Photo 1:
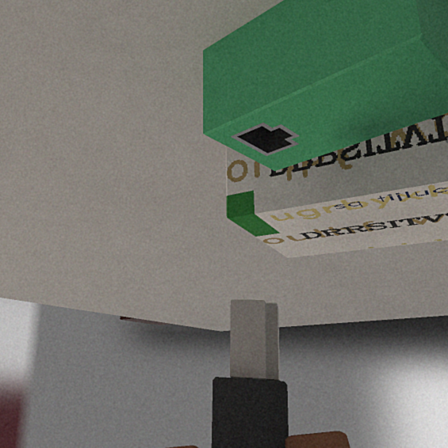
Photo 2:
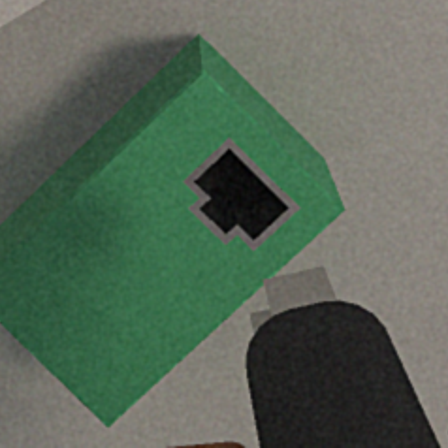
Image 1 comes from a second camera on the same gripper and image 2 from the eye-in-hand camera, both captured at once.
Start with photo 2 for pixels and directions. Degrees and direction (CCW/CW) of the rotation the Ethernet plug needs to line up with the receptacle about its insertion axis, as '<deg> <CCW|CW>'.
31 CCW
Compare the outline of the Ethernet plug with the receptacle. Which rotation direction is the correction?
Counterclockwise
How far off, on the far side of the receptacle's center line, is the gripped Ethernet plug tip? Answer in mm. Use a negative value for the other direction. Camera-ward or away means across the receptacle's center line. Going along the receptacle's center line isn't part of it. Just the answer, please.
1
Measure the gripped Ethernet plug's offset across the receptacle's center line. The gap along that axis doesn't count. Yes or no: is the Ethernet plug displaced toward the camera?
No
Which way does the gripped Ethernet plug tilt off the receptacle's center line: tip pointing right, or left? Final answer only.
left
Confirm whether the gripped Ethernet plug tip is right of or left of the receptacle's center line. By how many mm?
right, 4 mm
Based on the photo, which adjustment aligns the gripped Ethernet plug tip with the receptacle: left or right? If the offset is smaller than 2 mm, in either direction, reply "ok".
left
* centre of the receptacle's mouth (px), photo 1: (265, 140)
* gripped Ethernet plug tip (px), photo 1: (250, 304)
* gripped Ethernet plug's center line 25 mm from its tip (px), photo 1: (250, 433)
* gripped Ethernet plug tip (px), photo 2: (305, 323)
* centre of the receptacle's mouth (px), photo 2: (241, 194)
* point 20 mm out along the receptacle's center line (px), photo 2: (251, 251)
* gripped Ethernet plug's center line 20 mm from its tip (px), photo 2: (336, 422)
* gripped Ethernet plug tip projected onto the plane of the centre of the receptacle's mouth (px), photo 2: (274, 197)
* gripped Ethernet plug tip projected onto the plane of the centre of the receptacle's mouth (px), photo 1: (245, 139)
